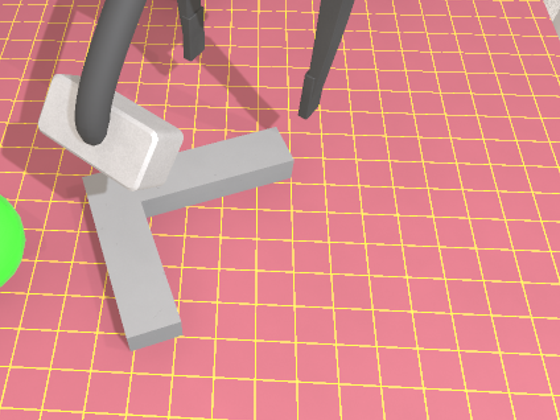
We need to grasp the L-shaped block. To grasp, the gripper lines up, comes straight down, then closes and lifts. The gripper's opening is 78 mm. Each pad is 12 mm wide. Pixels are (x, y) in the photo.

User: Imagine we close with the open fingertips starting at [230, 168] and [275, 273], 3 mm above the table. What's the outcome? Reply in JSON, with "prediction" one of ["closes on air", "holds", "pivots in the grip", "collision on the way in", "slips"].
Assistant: {"prediction": "collision on the way in"}
